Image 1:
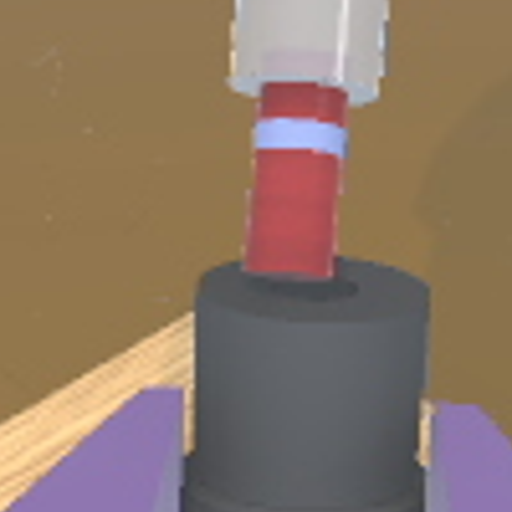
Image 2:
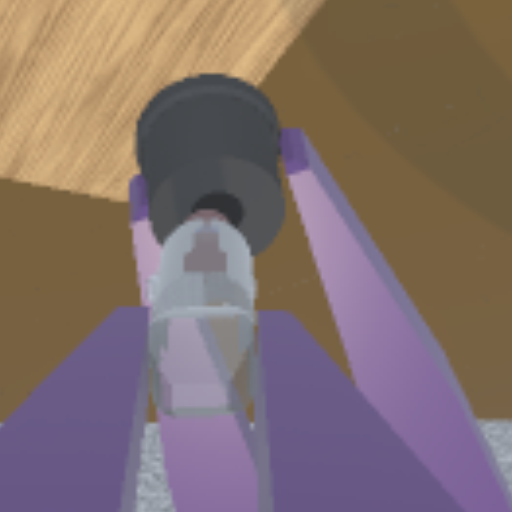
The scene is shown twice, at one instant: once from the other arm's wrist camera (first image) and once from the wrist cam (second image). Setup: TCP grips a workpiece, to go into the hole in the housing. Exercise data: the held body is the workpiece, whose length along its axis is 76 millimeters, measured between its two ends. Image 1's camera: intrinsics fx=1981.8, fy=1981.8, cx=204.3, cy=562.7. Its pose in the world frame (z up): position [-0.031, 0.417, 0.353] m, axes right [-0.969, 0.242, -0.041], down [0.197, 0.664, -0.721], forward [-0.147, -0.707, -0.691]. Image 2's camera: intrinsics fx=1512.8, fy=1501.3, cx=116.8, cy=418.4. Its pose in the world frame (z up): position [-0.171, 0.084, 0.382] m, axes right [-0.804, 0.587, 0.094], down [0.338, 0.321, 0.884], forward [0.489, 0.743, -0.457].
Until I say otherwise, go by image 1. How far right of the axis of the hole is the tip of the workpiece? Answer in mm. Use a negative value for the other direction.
-3
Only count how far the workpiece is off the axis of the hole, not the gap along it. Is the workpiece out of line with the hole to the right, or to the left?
left
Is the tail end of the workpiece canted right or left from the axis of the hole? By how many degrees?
2.3 degrees right
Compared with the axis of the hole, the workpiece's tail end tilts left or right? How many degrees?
2.3 degrees right
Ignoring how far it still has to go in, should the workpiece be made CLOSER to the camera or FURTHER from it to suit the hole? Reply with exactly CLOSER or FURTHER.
FURTHER
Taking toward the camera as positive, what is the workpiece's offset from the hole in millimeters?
2 mm
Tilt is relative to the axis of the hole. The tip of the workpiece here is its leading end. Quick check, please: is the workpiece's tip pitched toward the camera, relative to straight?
Yes
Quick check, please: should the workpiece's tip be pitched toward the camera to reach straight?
No
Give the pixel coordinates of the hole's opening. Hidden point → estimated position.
(313, 287)
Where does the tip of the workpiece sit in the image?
(286, 275)
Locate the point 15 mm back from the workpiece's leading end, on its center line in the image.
(301, 115)
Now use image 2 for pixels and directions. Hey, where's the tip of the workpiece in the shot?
(206, 233)
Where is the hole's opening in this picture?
(217, 214)
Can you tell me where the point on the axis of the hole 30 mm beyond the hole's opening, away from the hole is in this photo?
(232, 331)
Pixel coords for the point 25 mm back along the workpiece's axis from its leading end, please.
(205, 276)
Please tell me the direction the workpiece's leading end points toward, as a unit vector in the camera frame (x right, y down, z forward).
[0.06, -0.37, 0.92]
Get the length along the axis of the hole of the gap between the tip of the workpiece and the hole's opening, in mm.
2
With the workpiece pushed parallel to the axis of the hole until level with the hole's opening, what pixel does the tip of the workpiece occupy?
(206, 227)
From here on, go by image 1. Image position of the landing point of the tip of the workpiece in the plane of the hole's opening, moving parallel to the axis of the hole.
(286, 292)
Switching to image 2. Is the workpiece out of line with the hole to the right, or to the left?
left
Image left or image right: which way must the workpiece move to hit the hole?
Image right
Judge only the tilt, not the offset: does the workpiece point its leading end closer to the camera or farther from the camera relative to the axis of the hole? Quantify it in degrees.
22.1 degrees farther
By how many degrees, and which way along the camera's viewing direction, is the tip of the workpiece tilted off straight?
22.1° away from the camera
